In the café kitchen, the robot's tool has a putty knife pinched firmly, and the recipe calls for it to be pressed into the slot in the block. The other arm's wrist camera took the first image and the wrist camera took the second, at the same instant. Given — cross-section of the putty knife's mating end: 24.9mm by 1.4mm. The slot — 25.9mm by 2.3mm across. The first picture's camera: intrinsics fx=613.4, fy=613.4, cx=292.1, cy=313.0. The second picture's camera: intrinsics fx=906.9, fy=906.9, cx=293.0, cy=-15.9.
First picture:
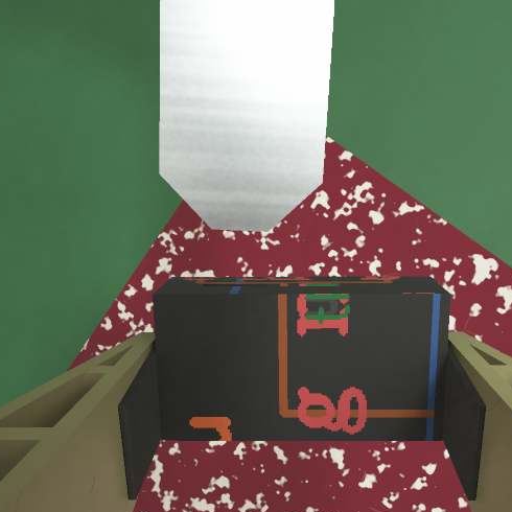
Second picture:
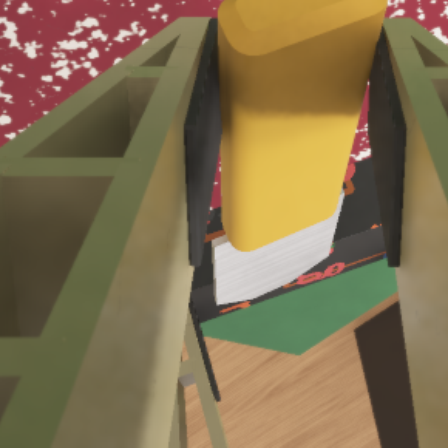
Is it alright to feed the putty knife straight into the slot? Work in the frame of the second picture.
Not yet. Tilt the putty knife's back end 3 deg left, pivoting on its tip. Twist it 6 deg clockwise, as seen from its back end. Shift the putty knife 17.2 mm to the far side. Then push it straight in.

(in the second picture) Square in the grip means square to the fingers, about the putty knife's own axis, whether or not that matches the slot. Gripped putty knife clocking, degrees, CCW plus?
+25°

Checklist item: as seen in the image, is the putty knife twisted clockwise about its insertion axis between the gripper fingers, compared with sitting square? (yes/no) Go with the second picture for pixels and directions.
No
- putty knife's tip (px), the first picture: [240, 230]
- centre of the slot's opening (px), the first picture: [270, 285]
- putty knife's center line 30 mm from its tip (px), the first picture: [247, 23]
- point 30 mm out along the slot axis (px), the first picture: [268, 118]
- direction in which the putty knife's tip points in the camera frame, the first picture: [-0.06, 0.97, 0.24]
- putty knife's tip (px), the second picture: [271, 289]
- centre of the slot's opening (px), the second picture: [265, 229]
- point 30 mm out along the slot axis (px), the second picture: [261, 179]
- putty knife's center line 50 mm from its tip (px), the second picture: [281, 196]
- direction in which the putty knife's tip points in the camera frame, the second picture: [-0.06, 0.58, 0.81]
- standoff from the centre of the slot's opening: 12.1 mm
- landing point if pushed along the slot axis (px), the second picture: [272, 304]
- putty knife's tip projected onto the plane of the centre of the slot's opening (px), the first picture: [242, 305]

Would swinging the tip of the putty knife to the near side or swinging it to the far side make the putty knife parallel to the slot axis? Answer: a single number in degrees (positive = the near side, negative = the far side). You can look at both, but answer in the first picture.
0

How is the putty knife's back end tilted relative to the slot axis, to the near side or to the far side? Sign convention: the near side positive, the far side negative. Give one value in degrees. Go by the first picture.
0
